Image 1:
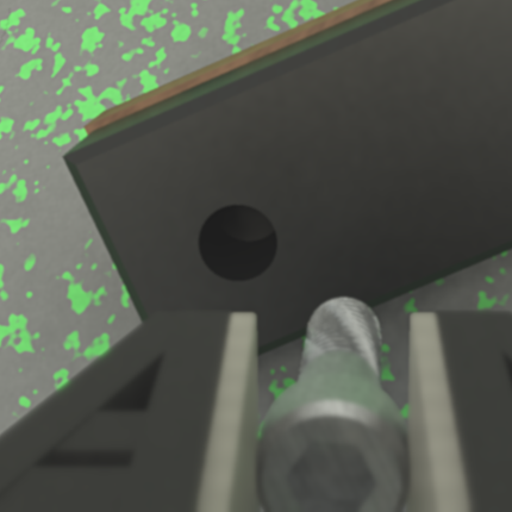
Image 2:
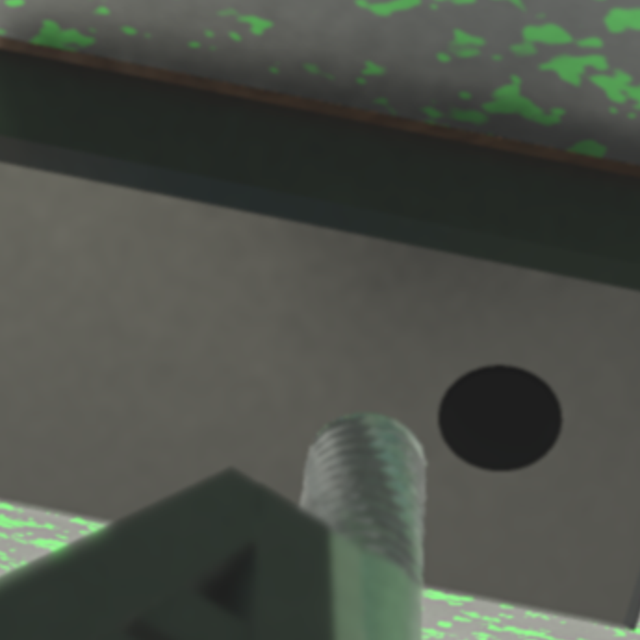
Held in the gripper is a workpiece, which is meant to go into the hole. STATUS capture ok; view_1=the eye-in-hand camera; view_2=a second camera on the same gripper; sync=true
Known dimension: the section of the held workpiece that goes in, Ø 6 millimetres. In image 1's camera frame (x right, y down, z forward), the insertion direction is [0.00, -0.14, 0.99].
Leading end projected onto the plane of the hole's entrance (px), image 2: (386, 304)
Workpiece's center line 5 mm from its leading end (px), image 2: (362, 518)
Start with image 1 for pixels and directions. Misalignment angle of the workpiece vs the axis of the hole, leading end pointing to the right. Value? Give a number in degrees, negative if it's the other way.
+2
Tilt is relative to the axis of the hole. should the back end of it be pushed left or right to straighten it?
right
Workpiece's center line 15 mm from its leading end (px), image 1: (337, 410)
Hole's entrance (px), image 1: (237, 243)
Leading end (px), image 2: (366, 460)
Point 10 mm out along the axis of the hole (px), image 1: (228, 275)
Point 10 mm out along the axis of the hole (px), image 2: (499, 511)
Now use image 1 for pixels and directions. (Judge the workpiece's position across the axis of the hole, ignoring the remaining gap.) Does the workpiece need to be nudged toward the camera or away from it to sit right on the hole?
Toward it
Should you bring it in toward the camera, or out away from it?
In toward the camera
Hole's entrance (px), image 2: (499, 419)
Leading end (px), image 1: (344, 331)
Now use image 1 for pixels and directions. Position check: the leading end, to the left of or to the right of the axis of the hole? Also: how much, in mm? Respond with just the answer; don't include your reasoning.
10.2 mm right
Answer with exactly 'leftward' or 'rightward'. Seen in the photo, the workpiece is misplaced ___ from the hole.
rightward
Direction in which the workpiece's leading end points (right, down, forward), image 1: [0.04, -0.13, 0.99]
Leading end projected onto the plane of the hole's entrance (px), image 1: (342, 266)
